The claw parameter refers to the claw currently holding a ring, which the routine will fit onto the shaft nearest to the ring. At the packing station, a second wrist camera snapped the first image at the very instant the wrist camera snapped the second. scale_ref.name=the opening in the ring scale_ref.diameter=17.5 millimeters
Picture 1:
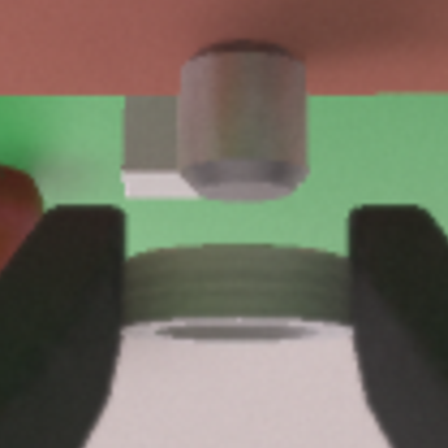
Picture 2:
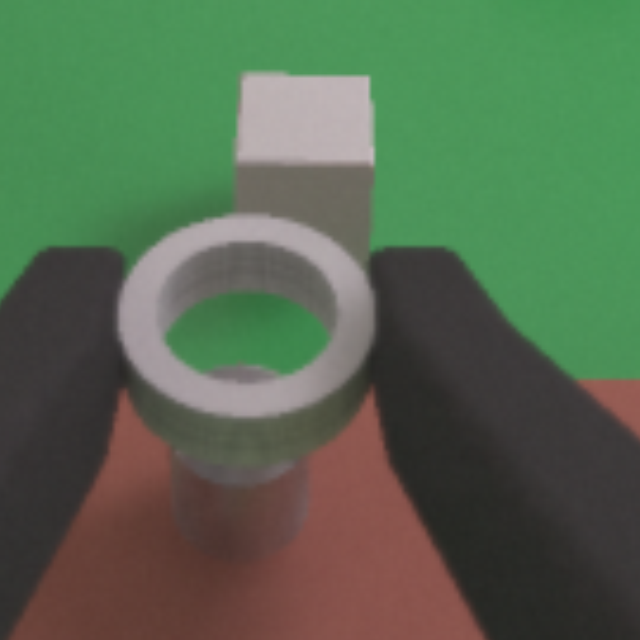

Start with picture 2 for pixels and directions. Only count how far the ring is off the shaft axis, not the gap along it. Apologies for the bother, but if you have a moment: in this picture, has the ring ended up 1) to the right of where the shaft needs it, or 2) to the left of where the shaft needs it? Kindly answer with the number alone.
1
